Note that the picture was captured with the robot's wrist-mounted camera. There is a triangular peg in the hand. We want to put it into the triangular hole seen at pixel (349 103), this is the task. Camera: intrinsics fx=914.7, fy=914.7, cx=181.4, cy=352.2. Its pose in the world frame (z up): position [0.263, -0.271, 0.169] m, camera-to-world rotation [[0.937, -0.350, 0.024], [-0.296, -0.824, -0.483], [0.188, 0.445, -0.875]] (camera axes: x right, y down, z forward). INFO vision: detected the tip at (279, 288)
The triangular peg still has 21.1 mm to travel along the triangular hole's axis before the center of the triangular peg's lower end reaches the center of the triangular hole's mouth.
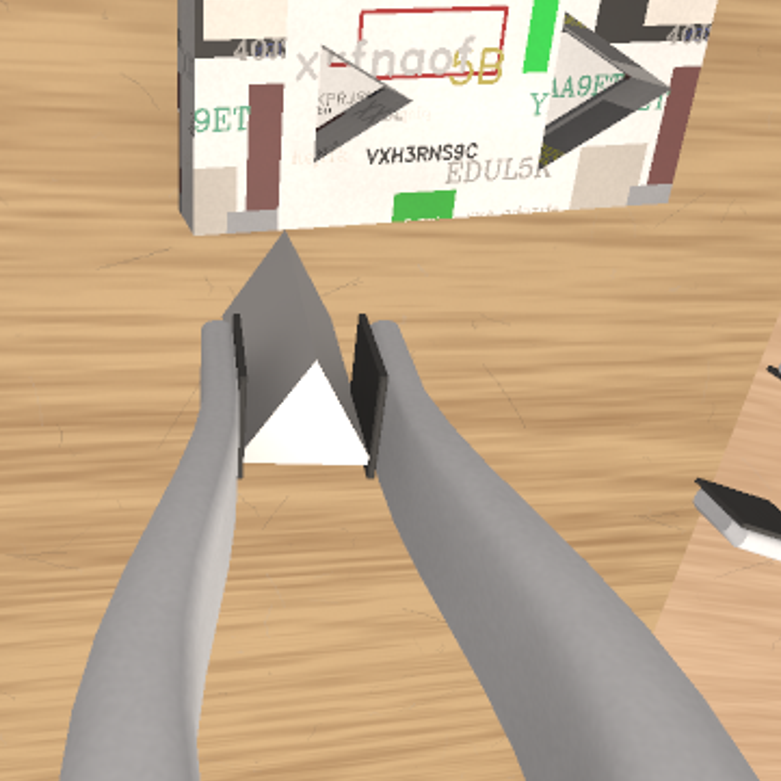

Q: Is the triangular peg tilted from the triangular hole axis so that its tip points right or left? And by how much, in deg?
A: 11° right
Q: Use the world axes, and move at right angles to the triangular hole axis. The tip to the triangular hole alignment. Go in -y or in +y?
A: +y
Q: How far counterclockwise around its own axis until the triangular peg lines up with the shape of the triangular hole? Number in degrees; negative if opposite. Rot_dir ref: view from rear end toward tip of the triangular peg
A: 32
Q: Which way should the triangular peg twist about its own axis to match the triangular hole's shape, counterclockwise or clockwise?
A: counterclockwise
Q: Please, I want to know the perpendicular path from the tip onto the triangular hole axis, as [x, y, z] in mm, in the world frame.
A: [24.4, 18.5, 0.0]
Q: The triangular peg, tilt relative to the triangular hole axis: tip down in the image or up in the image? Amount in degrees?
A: 4° up
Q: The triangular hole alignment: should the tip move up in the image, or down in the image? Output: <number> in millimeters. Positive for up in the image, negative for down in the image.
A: 25
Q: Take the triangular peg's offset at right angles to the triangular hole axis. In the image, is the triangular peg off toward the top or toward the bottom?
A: Bottom
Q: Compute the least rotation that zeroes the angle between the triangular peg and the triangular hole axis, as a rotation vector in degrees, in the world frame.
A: [-1, 12, 0]
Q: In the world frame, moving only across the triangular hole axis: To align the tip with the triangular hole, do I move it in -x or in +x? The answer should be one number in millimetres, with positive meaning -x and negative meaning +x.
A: -24
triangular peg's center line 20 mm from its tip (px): (291, 351)
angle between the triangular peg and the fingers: 0°
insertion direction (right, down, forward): [-0.19, -0.45, 0.88]
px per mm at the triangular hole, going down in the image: 5.8
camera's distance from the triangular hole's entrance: 16.9 cm
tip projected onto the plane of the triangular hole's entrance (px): (247, 244)
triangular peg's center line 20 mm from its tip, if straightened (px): (318, 341)
